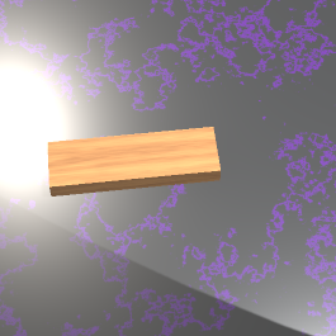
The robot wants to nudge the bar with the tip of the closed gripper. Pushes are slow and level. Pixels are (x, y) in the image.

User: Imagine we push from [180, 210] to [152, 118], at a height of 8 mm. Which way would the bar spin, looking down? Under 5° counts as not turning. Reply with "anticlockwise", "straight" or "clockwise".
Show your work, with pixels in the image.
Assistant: In the image, it goes mostly up.
The center of mass is at [133, 161].
The push's line passes right of the center of mass.
Pushing up, right of the center of mass, turns it counterclockwise.
Answer: anticlockwise
